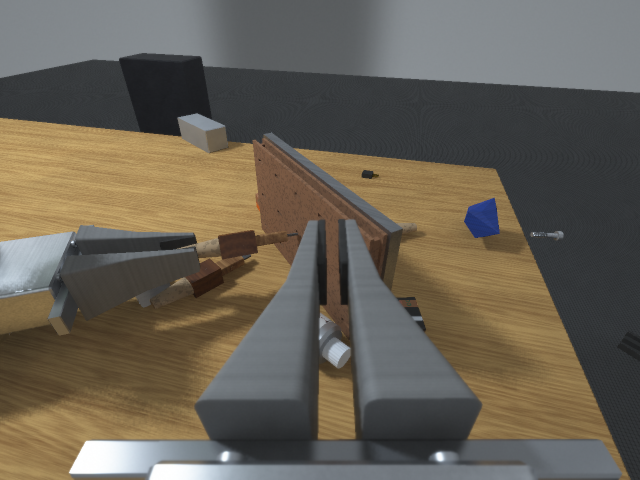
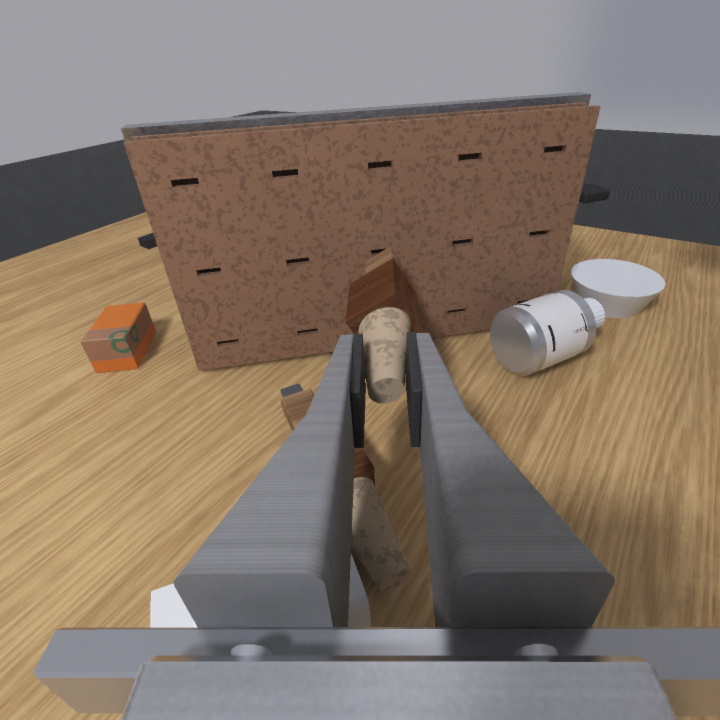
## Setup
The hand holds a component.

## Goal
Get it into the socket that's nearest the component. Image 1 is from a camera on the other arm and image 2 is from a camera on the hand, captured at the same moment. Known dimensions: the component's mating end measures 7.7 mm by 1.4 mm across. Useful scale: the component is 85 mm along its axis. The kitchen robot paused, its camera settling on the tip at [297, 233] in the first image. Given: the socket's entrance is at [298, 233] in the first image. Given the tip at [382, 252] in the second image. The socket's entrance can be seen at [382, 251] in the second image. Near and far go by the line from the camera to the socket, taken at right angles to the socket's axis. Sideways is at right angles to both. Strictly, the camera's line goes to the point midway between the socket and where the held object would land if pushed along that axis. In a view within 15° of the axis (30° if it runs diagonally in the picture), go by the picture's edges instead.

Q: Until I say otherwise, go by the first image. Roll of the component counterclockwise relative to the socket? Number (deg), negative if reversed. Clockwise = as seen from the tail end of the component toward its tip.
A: 31.2

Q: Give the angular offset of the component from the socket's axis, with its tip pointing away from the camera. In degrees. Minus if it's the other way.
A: -9.2

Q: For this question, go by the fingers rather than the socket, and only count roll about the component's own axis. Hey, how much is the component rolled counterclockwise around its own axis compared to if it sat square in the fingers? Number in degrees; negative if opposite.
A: 31.2

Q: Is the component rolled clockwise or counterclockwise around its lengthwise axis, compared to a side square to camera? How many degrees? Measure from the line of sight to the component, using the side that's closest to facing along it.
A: Can't tell exactly from this view: probably between 26.0 degrees clockwise and 19.0 degrees counterclockwise. A closer look or another angle would help.

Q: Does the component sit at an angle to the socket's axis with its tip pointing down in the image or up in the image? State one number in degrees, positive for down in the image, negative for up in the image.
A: 7.5
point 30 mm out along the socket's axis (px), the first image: [261, 245]
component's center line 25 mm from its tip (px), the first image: [263, 239]
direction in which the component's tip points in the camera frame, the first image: [0.95, -0.17, 0.26]
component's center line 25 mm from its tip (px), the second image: [383, 281]
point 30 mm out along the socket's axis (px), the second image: [400, 285]
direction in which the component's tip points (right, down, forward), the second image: [0.02, -0.59, 0.81]
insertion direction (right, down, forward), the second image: [-0.19, -0.57, 0.80]
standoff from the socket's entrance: 1 mm
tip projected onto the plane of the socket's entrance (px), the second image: [382, 251]
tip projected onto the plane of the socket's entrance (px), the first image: [298, 233]

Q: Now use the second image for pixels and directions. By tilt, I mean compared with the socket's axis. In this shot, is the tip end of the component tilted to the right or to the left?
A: It's tilted to the right.

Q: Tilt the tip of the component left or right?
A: Left
